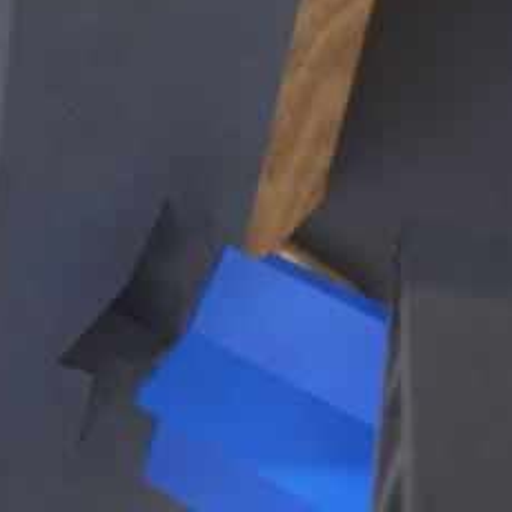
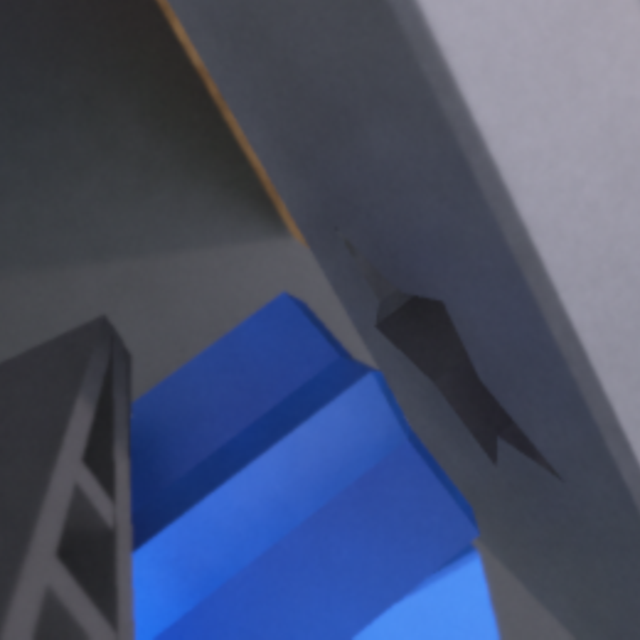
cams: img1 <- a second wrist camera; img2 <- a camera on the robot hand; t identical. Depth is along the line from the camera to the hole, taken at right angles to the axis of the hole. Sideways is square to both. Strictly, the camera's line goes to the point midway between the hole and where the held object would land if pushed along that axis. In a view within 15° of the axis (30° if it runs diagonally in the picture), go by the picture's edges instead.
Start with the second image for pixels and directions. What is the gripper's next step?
It's lined up and straight, so push it straight in.
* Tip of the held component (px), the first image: (196, 343)
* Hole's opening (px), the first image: (146, 309)
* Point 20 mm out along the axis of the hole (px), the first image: (295, 389)
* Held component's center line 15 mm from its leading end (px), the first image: (312, 405)
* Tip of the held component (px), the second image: (382, 407)
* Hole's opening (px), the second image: (436, 357)
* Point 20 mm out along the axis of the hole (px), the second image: (279, 479)
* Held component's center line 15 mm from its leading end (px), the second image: (262, 500)
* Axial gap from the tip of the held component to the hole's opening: 8 mm
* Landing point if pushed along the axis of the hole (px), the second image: (441, 361)
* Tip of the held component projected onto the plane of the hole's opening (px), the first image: (141, 313)
